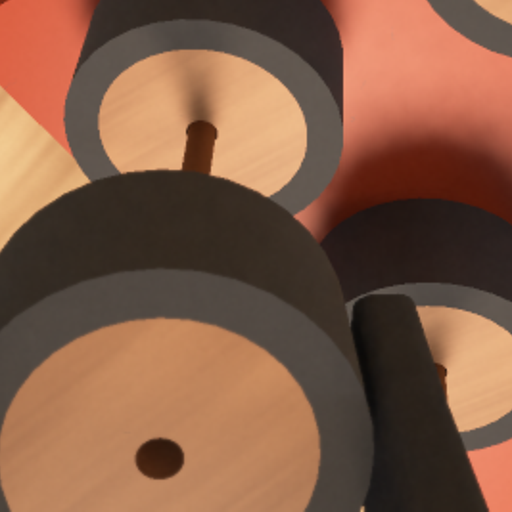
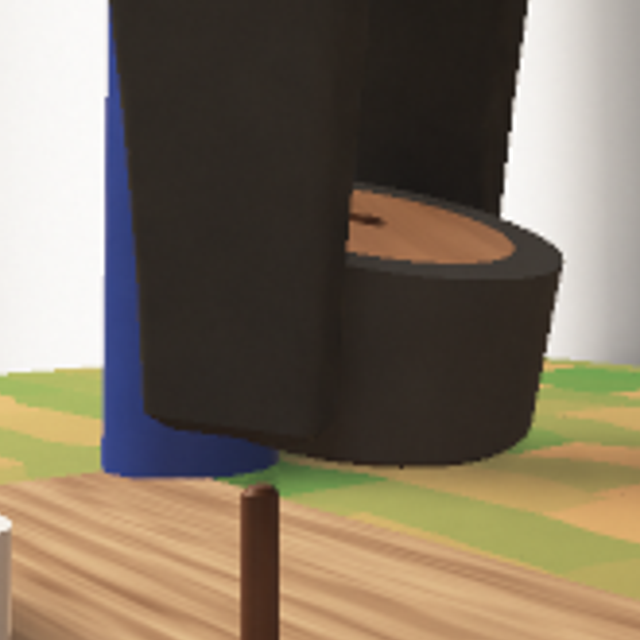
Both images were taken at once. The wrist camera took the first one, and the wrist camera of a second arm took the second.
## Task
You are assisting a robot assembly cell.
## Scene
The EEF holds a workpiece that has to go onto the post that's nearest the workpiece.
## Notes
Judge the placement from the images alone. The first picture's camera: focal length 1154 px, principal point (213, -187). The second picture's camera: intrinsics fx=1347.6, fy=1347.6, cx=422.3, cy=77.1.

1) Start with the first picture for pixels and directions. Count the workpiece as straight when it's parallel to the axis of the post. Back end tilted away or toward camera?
toward

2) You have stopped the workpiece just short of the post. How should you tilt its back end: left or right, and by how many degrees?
Left, 6°

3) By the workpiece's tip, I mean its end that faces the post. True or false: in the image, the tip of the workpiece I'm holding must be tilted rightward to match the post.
True

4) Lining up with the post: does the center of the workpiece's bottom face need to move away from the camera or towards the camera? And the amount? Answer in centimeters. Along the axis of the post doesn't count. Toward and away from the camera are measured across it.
away, 0.93 cm
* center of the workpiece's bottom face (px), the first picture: (161, 332)
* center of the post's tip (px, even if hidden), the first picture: (173, 310)
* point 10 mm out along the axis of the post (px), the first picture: (162, 379)
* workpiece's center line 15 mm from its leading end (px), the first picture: (160, 428)
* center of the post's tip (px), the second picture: (260, 485)
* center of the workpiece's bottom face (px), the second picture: (337, 388)
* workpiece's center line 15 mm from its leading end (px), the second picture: (360, 257)
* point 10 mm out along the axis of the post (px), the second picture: (260, 394)
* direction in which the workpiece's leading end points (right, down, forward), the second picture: [-0.18, 0.98, 0.10]
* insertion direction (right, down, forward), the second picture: [0.01, 0.99, -0.11]
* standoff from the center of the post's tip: 1.09 cm
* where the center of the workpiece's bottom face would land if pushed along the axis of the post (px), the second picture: (337, 490)
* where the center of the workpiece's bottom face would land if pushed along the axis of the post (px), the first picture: (174, 259)

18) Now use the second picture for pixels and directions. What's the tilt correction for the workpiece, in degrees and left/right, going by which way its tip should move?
10° right

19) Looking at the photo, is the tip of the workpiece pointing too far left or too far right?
It's pointing too far left.
